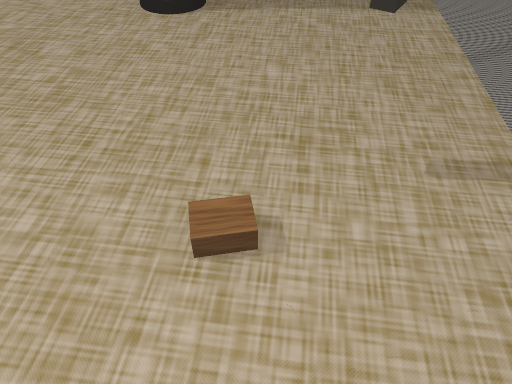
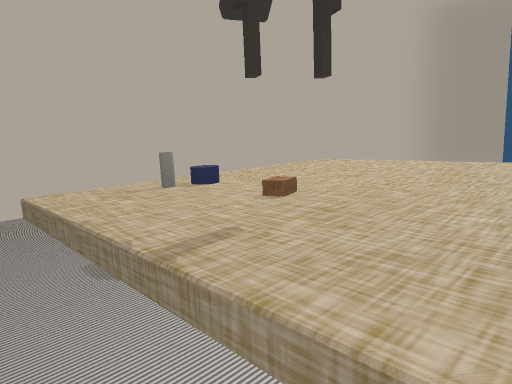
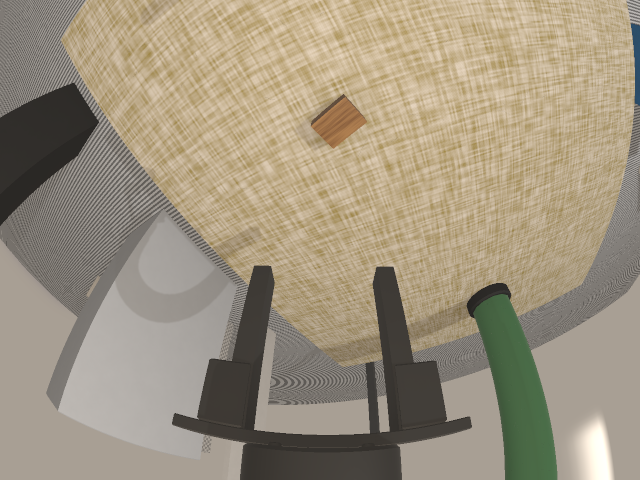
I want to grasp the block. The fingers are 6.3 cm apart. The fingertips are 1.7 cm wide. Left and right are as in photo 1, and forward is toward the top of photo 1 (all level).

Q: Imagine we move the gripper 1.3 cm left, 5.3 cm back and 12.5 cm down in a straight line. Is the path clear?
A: No.
